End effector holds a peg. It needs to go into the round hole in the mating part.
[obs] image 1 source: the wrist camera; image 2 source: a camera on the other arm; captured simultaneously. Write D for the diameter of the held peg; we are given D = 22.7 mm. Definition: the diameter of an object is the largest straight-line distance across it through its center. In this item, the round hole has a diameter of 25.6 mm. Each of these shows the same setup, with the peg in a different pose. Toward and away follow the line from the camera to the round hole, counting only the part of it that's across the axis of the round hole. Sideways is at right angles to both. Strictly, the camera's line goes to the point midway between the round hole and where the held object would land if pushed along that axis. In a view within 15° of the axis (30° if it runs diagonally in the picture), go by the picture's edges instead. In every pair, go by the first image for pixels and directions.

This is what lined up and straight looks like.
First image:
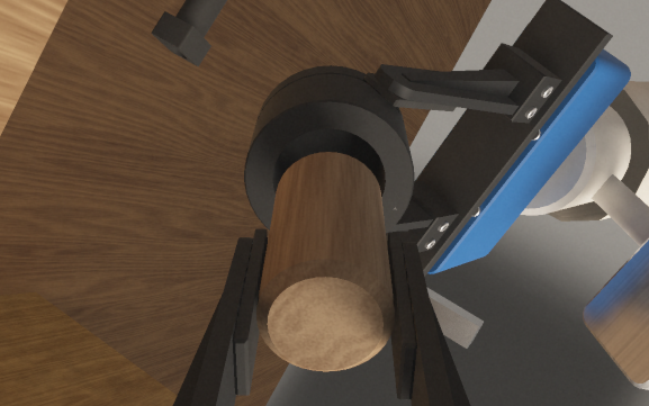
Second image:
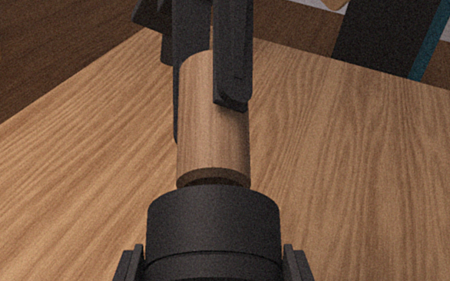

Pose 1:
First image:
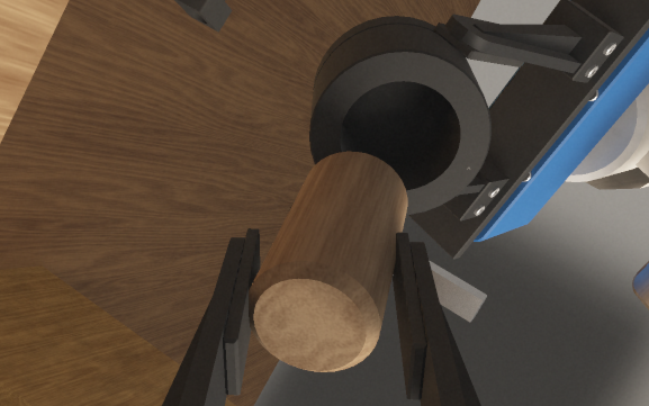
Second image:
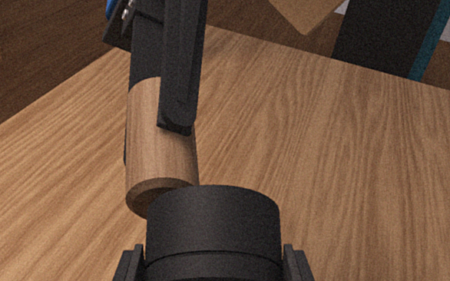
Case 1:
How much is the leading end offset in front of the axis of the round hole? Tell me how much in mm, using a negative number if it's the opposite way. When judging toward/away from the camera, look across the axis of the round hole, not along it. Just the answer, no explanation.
-10.7
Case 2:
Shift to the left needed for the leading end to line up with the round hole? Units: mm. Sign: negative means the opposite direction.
-10.6
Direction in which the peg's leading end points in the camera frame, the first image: [0.20, -0.47, 0.86]

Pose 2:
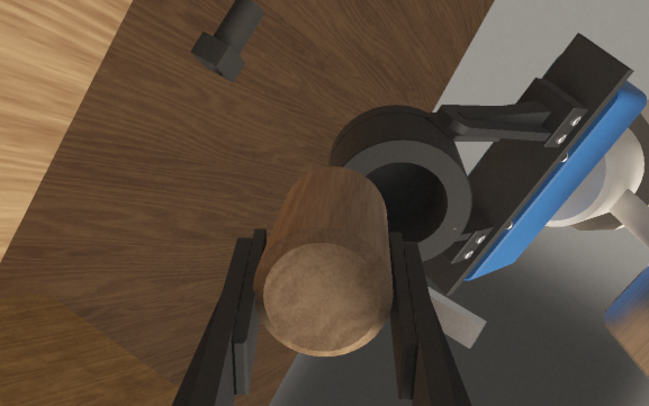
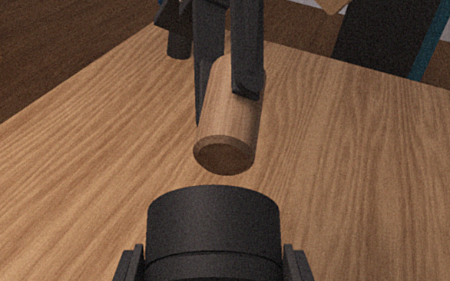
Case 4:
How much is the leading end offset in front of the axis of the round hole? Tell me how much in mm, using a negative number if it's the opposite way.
15.7
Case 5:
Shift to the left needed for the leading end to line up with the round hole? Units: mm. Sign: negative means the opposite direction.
-15.8
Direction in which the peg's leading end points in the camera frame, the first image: [0.05, -0.27, 0.96]

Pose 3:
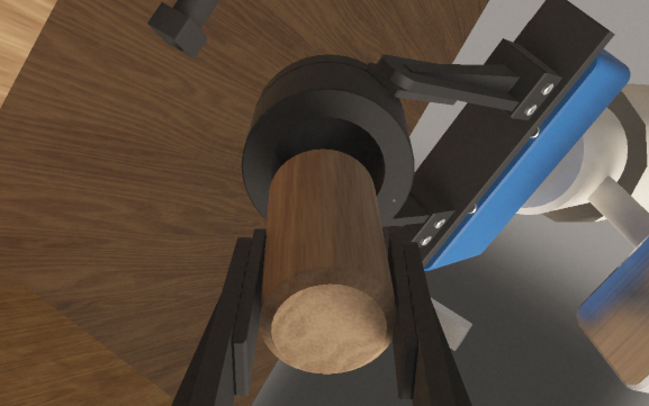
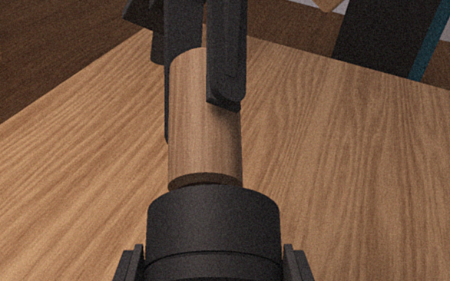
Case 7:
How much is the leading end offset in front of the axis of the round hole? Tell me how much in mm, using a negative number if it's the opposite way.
-2.1
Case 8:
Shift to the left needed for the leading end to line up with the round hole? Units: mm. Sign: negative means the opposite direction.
-1.1
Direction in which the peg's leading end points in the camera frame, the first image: [-0.03, -0.50, 0.86]

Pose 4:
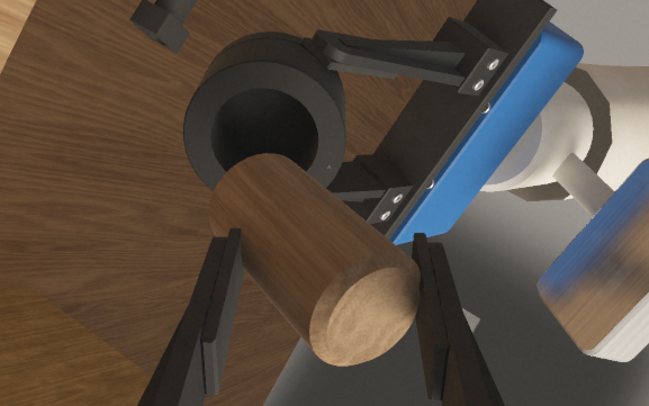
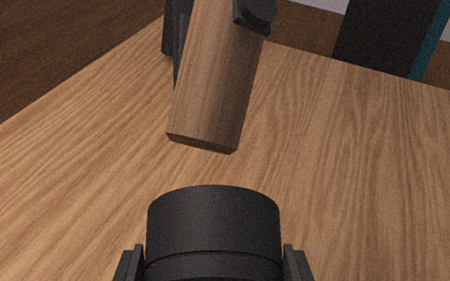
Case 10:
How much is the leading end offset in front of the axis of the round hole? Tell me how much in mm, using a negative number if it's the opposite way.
-4.6
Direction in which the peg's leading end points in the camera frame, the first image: [-0.52, -0.43, 0.74]

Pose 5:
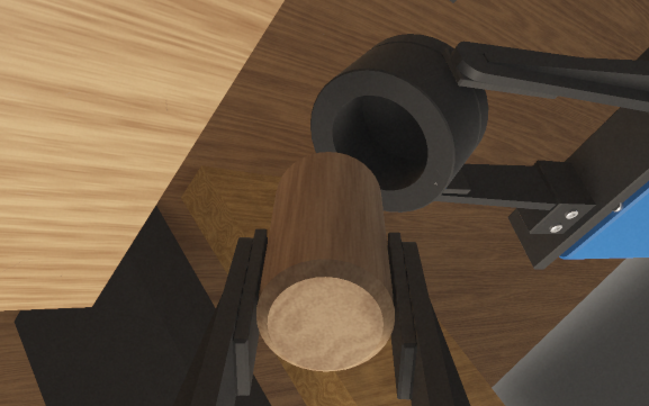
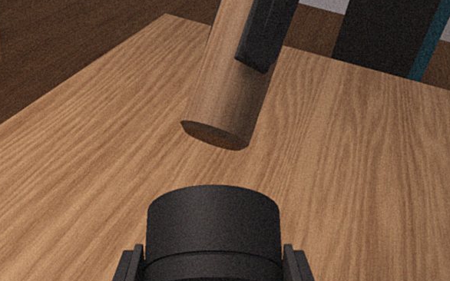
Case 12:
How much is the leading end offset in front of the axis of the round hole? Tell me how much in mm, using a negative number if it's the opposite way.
-0.3
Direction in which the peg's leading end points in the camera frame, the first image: [0.01, -0.46, 0.89]
